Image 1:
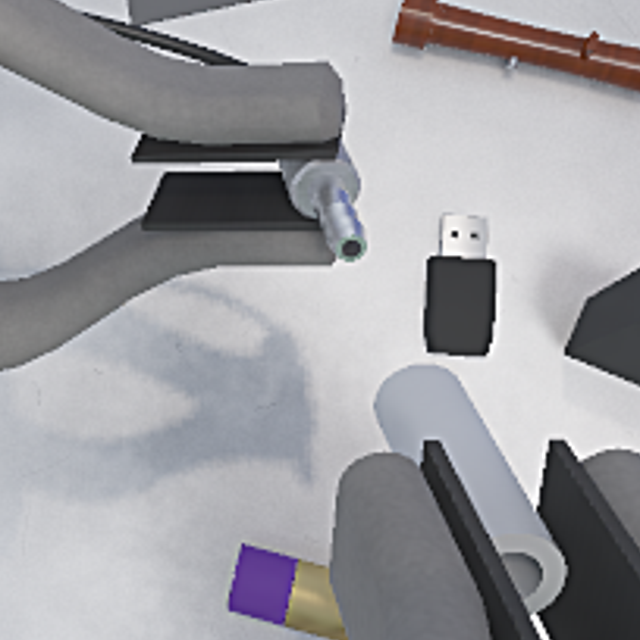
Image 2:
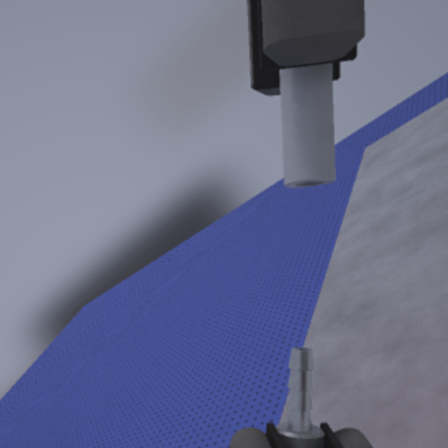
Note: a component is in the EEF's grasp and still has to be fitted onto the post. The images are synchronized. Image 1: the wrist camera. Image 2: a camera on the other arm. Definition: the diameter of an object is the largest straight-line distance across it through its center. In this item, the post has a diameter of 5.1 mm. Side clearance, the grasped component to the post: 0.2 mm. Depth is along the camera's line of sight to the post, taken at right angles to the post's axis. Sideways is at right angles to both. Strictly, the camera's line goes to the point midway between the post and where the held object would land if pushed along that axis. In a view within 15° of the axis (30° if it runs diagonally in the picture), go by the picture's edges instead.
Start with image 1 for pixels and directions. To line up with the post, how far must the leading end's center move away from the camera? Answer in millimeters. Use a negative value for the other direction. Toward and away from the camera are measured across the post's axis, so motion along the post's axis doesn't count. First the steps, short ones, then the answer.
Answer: Image 1: leading end at (418, 400), post at (351, 248)
Image 2: leading end at (309, 184), post at (302, 349)
Let g be the gap along the axis, d the offset away from image 1's camera, and s the offset to the right in image 1
s ≈ 0.1 mm
In image 1 it looks 17.3 mm out along the axis: 0.53 g + 0.85 d = 17.3
In image 2 it looks 32.2 mm out along the axis: 0.99 g + 0.1 d + 0.13 s = 32.2
Solving: g = 32.5 mm, d = 0.1 mm
So: -0.1
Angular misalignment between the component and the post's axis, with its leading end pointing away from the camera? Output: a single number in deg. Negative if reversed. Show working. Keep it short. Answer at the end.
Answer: Leading end at (418, 400)
10 mm back along its center line: (446, 454)
If it were straight, that would be at (444, 460)
The difference has a component of 4.9 px toward the camera
At about 7.96 px/mm, that's 4.9 / 7.96 = 0.6 mm
Its rear end leans asin(0.6 / 10) = 3° that way, so its leading end points away from the camera
So: +3
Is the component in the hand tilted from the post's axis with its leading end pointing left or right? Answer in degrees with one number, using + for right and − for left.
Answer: -2
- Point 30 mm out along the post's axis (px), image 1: (410, 385)
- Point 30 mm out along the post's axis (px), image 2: (308, 197)
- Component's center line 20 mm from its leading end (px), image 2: (305, 77)
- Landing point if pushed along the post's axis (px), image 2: (302, 348)
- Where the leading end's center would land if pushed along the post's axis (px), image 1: (352, 249)
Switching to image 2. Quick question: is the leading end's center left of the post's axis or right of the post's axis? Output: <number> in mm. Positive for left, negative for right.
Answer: 0.0
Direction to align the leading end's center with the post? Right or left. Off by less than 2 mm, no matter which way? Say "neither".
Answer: neither
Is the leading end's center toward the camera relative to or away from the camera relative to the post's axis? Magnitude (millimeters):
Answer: Away, 0.2 mm
